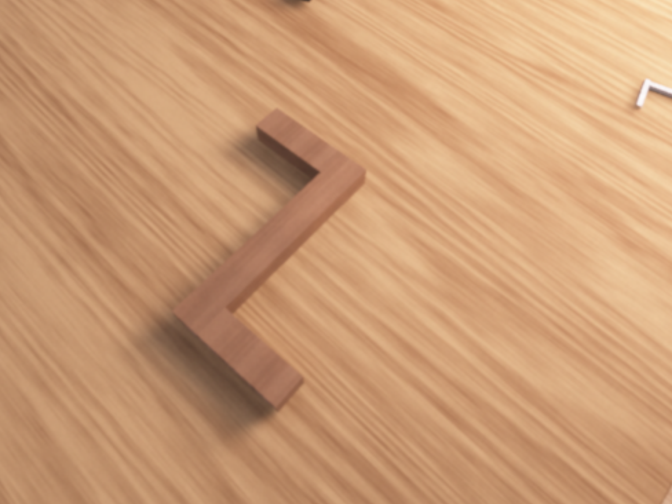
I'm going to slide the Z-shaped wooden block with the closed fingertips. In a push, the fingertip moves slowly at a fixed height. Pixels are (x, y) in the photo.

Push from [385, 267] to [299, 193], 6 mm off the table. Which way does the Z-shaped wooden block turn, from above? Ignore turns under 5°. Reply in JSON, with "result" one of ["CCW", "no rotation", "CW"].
{"result": "CCW"}
